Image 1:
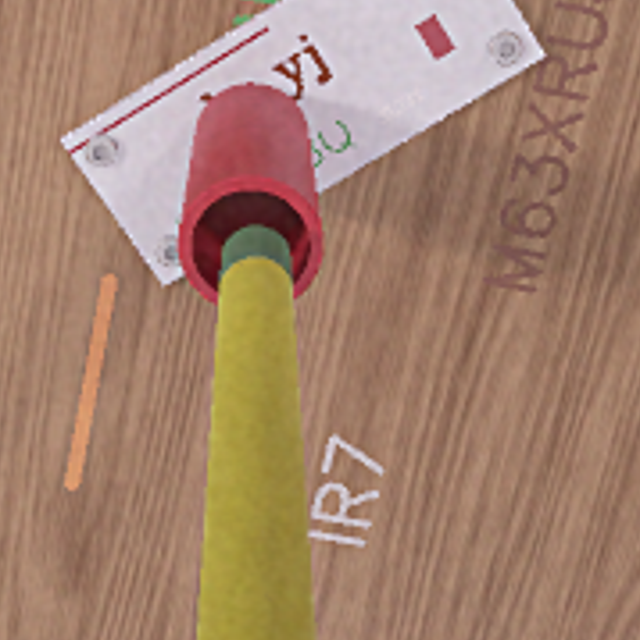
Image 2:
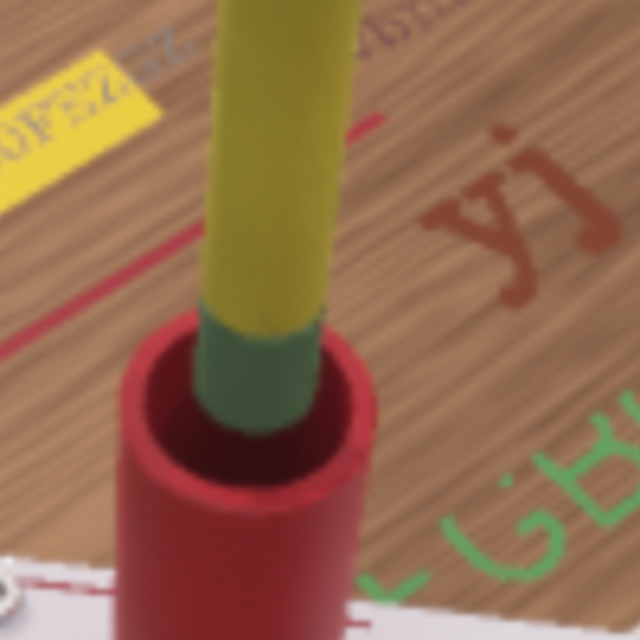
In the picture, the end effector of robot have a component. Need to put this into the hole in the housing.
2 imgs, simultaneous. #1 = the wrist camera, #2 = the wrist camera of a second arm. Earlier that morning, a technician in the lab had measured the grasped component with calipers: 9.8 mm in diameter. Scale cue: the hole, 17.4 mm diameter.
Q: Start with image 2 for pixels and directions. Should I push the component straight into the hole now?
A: Yes. It's lined up and straight, so guide it straight in.
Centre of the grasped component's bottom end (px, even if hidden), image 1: [256, 256]
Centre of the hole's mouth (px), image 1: [250, 246]
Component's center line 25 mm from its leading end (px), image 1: [256, 324]
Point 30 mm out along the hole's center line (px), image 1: [249, 328]
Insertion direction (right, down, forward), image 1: [0.00, -0.27, 0.96]
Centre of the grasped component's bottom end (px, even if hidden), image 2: [254, 388]
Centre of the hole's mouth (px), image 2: [248, 402]
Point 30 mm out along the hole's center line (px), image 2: [269, 169]
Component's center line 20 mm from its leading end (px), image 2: [268, 236]
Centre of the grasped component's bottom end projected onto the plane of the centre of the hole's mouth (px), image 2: [252, 410]
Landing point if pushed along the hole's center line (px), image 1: [256, 248]
